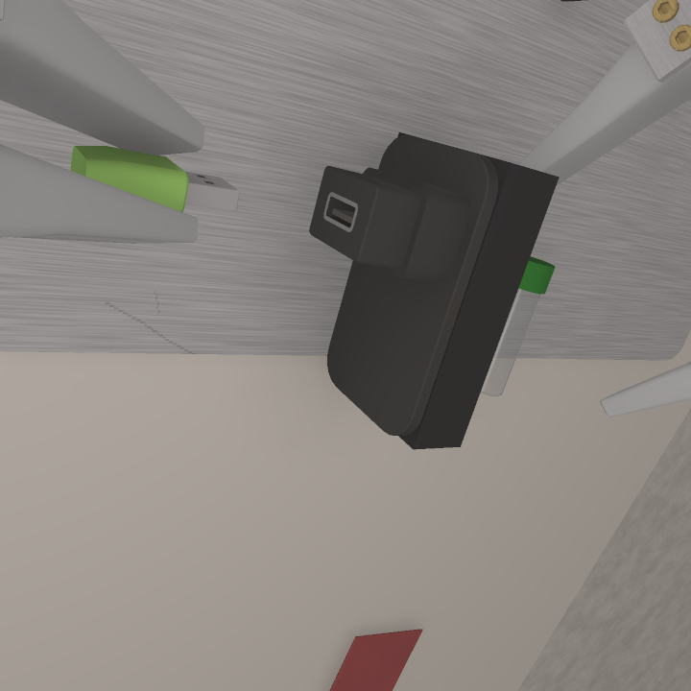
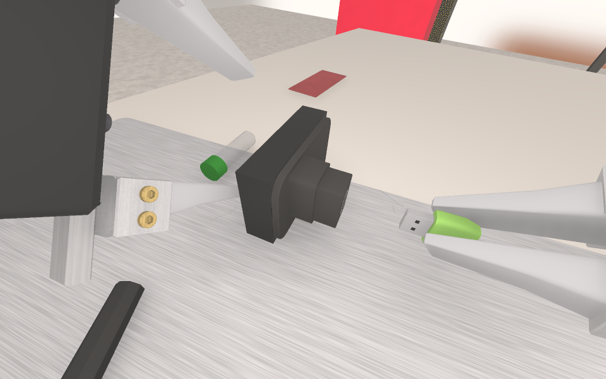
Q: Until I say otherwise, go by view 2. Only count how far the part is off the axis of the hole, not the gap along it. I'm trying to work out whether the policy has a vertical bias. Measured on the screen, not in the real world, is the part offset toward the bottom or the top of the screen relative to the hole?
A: Top
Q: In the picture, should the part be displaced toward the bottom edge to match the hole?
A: Yes
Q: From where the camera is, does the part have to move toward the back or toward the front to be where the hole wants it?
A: back
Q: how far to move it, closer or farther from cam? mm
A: farther, 0.6 mm
